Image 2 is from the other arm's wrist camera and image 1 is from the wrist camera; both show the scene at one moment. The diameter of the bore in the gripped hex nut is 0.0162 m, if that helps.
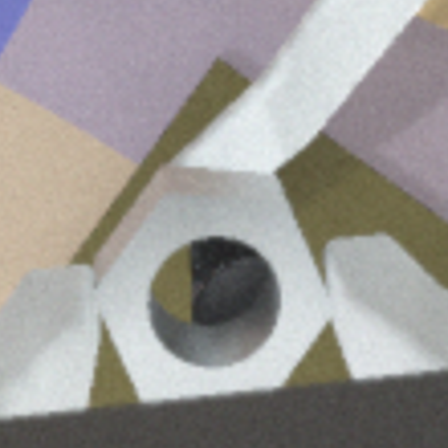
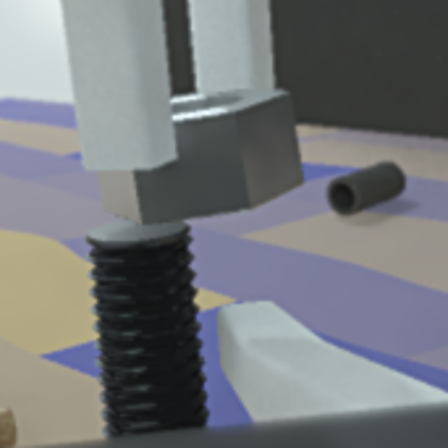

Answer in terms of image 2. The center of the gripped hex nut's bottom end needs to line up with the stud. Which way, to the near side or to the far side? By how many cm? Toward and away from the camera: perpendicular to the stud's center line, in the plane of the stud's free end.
Near side, 0.1 cm
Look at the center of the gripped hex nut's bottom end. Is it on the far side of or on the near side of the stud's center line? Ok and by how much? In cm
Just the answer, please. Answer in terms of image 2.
Far side, 0.1 cm
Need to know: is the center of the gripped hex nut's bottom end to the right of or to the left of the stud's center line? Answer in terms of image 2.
Right
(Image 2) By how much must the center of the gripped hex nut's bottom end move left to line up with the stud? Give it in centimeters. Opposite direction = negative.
1.0
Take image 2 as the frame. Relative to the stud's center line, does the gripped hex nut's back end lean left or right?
Left
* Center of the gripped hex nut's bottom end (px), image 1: [208, 264]
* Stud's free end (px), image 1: [249, 317]
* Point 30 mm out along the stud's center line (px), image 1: [263, 403]
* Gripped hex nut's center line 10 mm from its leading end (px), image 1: [213, 291]
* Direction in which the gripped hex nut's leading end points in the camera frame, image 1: [-0.11, -0.05, 0.99]
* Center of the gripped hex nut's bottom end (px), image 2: [203, 199]
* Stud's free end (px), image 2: [137, 228]
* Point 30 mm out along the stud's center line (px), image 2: [117, 22]
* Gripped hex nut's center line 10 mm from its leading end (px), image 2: [191, 130]
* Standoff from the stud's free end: 0.3 cm
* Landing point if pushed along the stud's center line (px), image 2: [205, 222]
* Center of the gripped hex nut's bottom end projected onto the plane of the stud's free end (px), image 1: [208, 257]
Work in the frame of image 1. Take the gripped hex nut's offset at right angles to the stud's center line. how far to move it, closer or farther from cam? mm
farther, 9 mm
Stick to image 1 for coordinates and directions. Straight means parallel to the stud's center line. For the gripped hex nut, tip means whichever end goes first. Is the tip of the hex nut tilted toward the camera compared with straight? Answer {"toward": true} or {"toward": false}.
{"toward": true}
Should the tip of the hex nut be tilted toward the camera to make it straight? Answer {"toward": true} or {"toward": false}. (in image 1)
{"toward": false}
